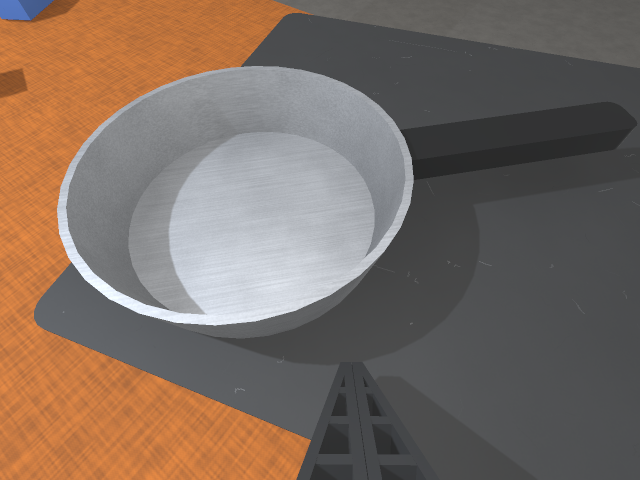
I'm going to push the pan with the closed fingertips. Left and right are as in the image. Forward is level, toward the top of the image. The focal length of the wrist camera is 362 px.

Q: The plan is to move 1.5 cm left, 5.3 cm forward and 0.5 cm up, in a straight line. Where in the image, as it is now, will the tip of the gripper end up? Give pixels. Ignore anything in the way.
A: (314, 249)

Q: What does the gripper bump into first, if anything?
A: The pan
